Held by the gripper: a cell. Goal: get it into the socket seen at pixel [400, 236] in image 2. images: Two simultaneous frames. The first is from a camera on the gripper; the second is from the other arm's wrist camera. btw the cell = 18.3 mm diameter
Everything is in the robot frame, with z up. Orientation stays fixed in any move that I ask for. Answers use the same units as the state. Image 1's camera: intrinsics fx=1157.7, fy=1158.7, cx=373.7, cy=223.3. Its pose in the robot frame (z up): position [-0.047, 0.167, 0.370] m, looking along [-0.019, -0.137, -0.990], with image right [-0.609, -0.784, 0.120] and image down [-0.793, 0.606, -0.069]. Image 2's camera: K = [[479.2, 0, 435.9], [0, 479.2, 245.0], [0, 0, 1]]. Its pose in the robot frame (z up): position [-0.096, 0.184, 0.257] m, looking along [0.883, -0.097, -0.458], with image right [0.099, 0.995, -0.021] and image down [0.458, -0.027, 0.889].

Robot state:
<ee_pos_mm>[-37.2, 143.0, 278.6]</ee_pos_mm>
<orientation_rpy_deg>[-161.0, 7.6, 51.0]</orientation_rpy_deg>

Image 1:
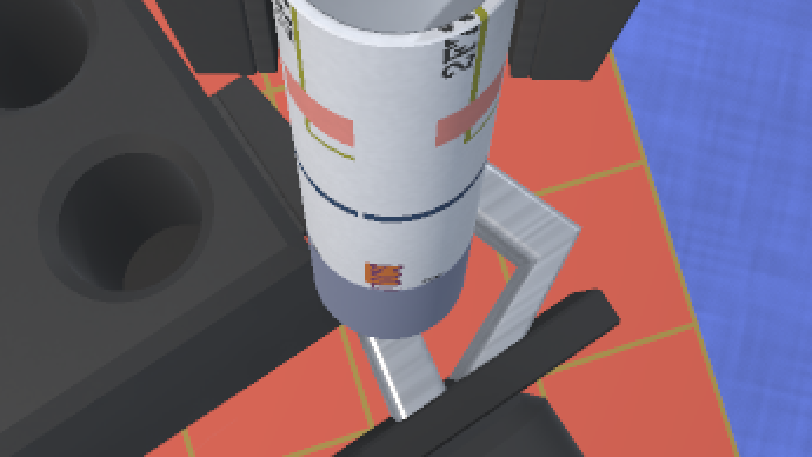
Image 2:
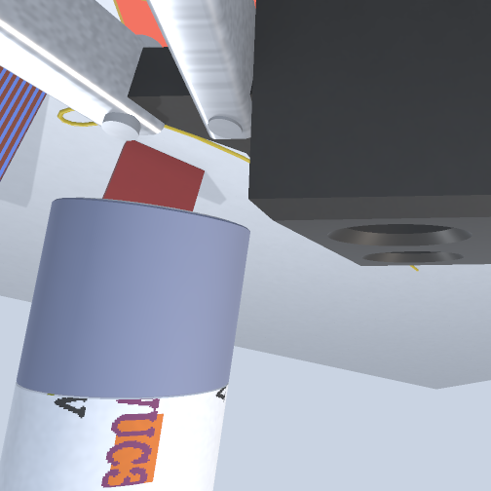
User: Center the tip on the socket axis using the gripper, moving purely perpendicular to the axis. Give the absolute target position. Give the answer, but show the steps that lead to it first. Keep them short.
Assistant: Now at [-37.2, 143.0, 278.6]
Move by [25.6, 21.3, -9.2]
x: -37.2 + 25.6 = -11.6
y: 143.0 + 21.3 = 164.3
z: 278.6 - 9.2 = 269.4
Answer: [-11.6, 164.3, 269.4]

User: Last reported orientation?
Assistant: [-161.0, 7.6, 51.0]
